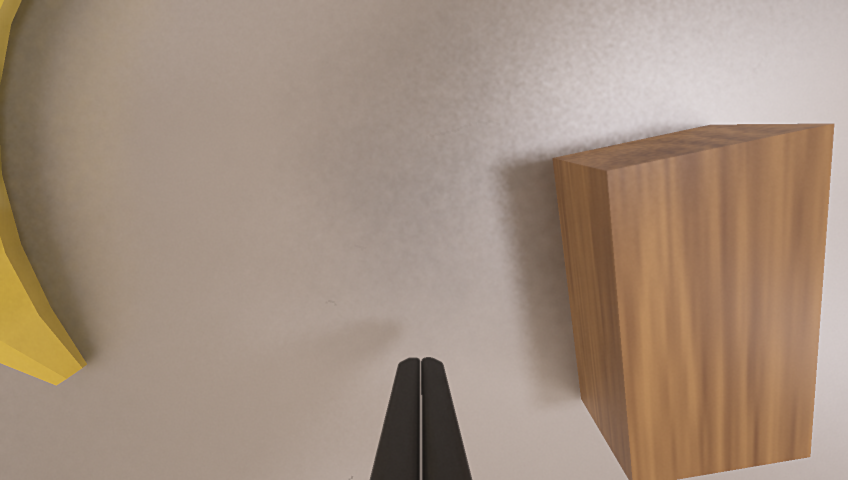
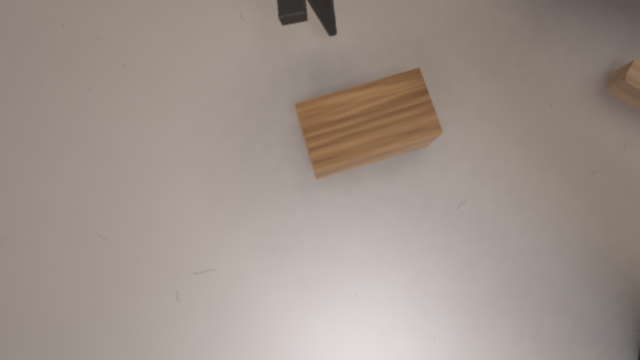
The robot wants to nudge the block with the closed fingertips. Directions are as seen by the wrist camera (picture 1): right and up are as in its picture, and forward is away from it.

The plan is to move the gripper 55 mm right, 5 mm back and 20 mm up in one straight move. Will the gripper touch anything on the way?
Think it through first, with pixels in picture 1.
Path of the gripper's tip: (420, 364) to (635, 291)
Height above the table: 24 mm to 24 mm
After 42 mm, a finger hits the block at (620, 335).
Answer: Yes.

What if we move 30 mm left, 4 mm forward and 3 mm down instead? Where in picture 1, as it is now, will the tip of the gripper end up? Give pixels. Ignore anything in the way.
(311, 371)
